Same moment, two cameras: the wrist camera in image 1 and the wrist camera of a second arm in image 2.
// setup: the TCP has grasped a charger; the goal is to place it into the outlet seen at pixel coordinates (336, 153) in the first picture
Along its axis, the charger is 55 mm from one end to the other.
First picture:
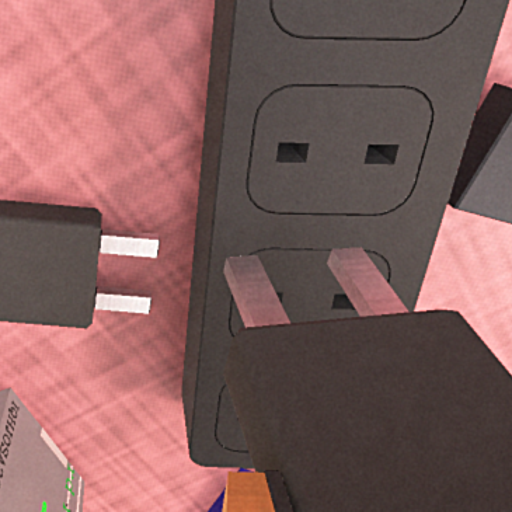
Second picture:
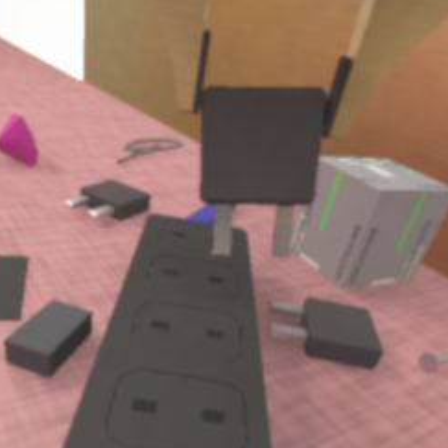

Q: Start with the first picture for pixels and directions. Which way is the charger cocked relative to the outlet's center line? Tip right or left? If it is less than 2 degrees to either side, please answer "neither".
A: Left
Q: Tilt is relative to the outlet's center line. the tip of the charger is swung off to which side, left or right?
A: left
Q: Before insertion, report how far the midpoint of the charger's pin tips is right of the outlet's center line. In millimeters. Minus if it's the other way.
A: -18.7
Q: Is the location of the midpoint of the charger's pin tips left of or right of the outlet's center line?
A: Left
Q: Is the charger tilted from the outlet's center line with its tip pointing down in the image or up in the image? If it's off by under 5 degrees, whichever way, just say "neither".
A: Up
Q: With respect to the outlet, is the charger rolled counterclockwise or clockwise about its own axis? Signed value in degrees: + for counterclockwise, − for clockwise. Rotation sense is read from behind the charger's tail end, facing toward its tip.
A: 0
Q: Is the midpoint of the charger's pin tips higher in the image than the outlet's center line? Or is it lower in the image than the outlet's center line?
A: Lower
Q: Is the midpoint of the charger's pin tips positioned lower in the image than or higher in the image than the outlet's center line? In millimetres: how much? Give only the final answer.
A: Lower, 11.1 mm
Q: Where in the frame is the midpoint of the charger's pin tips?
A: (291, 257)
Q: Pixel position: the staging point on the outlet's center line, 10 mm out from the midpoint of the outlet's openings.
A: (353, 169)
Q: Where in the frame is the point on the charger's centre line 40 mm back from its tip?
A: (408, 465)
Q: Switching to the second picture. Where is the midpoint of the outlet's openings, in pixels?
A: (188, 329)
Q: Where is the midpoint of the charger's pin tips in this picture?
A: (250, 255)
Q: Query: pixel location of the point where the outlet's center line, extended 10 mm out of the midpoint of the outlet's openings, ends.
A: (192, 308)
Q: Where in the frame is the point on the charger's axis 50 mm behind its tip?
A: (261, 104)
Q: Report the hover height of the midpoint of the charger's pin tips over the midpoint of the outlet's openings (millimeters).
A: 30.3 mm
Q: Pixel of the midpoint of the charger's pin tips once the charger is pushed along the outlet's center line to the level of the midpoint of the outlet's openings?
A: (233, 321)
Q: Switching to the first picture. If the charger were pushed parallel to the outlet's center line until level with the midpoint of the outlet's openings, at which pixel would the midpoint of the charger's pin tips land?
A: (256, 193)
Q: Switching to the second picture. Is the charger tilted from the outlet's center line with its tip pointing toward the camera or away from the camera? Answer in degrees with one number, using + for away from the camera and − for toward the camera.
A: -12
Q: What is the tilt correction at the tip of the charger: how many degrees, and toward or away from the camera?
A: 12° away from the camera
